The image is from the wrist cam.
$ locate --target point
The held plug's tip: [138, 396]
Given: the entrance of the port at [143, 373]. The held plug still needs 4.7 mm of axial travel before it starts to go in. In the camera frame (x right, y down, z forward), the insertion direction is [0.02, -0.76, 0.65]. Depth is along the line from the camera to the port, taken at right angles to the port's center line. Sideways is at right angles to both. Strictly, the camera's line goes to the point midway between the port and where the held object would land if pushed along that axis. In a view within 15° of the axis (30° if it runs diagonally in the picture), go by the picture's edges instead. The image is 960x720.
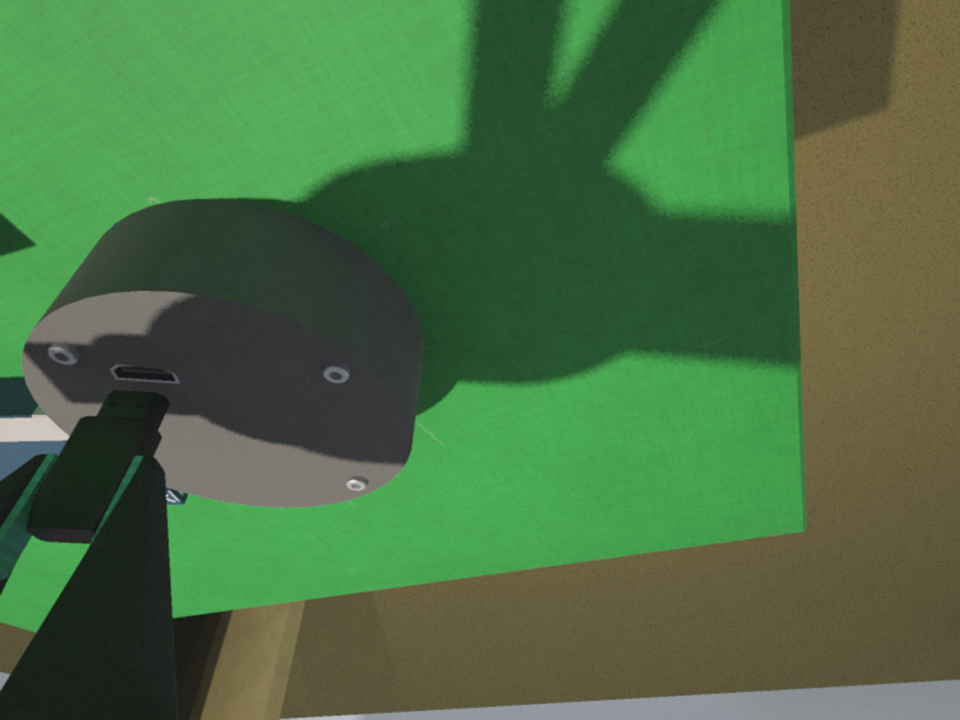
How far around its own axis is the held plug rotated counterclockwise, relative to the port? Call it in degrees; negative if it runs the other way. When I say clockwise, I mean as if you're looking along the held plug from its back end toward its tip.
1
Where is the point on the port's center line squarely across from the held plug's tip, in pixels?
[135, 388]
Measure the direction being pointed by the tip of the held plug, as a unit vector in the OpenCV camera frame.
[0.02, -0.76, 0.65]
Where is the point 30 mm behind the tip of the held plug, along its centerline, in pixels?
[79, 510]
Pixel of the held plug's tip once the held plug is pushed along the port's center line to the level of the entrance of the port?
[146, 380]
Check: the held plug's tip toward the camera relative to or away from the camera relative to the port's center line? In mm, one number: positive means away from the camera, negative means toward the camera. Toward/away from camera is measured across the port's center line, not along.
2.7
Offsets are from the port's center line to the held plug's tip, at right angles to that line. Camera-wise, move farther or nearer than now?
Nearer
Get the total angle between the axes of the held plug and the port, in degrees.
0°
